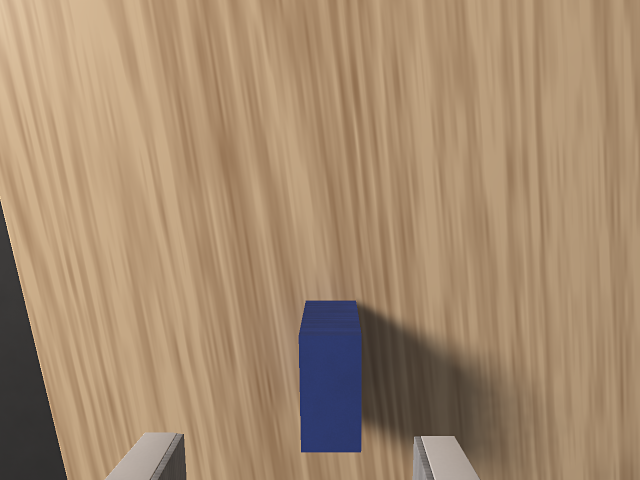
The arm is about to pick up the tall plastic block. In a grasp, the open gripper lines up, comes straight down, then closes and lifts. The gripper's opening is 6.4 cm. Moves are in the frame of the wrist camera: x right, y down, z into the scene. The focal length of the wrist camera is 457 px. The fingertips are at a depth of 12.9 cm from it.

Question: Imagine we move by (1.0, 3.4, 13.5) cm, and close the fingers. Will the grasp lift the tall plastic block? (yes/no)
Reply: yes

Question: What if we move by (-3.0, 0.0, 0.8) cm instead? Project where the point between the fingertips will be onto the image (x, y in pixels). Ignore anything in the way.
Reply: (201, 457)

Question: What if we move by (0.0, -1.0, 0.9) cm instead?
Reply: (300, 423)

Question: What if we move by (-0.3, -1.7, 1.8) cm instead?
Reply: (293, 391)
